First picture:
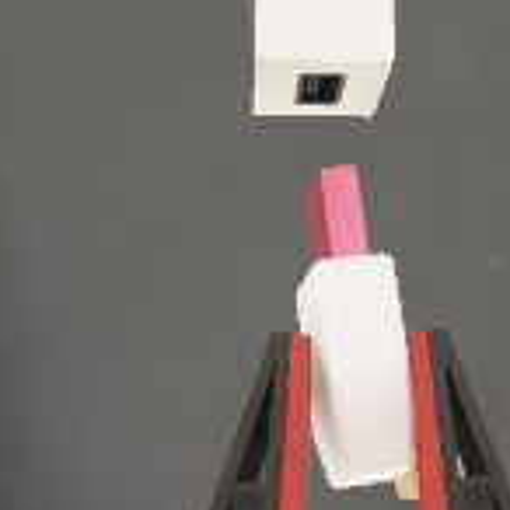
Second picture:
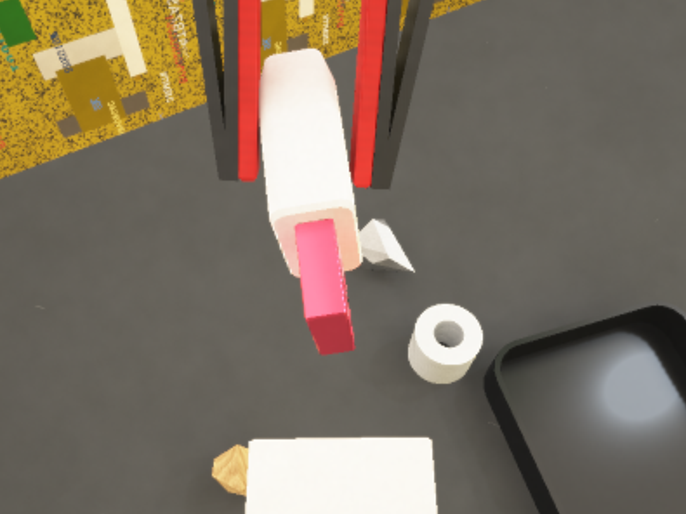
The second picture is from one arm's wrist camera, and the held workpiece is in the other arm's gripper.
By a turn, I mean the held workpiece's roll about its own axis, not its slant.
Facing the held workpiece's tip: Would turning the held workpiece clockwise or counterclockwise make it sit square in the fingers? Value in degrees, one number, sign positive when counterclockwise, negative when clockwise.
-11
